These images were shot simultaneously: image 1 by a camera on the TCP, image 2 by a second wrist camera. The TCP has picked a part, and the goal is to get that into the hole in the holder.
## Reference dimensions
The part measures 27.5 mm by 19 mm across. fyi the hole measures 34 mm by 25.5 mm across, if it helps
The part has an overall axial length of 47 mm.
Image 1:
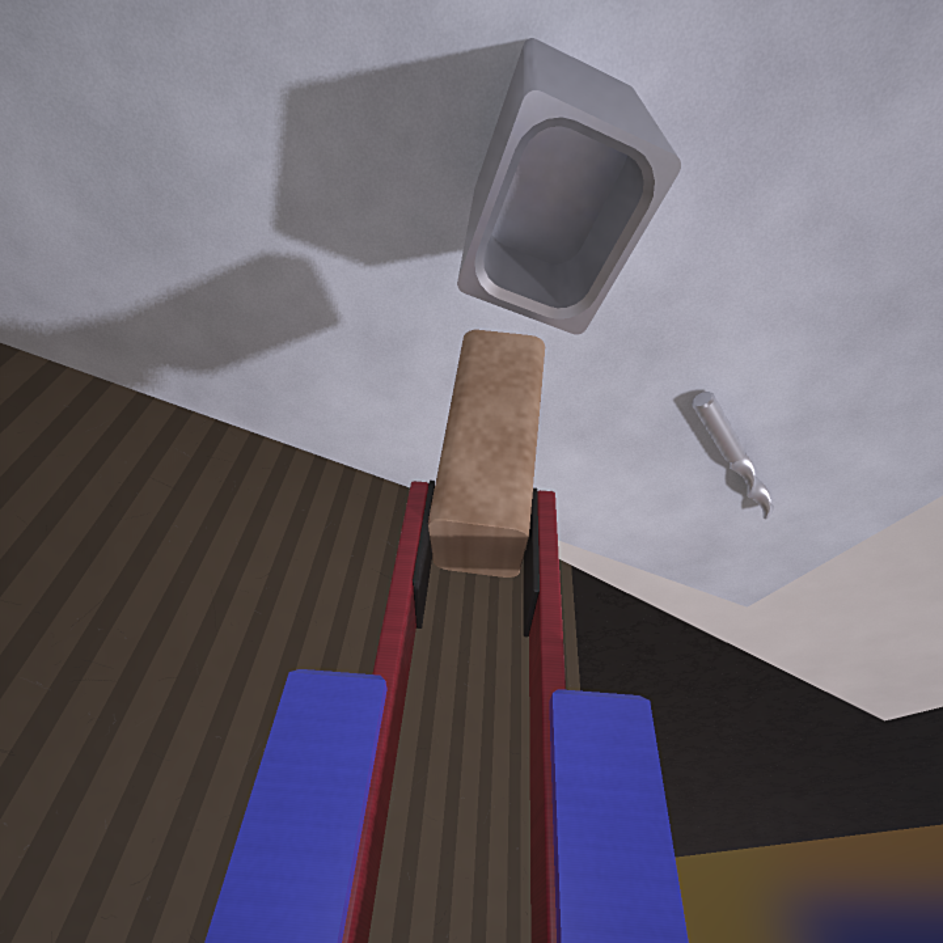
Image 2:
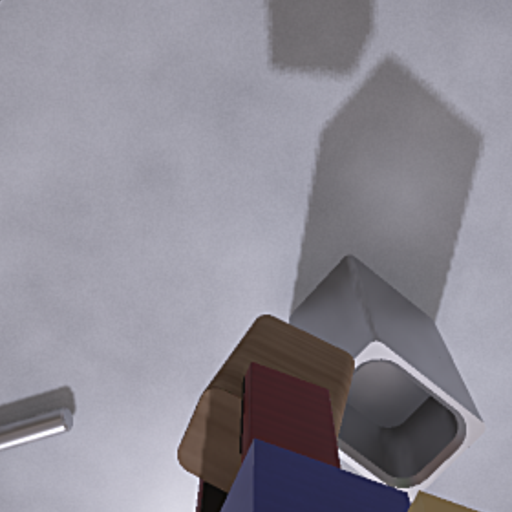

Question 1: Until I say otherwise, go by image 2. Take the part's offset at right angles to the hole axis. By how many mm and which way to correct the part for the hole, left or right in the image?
21.7 mm right
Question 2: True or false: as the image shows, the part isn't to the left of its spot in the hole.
False
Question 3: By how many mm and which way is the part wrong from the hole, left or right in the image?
21.7 mm left
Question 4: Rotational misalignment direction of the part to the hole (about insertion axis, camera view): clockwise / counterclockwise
counterclockwise
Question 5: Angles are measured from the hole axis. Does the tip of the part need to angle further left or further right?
Further left
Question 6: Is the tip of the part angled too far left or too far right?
Too far right
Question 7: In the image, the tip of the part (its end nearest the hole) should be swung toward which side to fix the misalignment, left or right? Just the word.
left
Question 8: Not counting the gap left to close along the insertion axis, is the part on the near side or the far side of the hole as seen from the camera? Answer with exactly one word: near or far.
near
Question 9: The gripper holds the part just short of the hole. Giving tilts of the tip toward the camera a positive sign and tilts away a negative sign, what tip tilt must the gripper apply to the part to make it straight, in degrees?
+11°
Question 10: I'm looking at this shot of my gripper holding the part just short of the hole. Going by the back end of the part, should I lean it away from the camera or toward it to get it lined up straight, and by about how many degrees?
Away from the camera, 11°
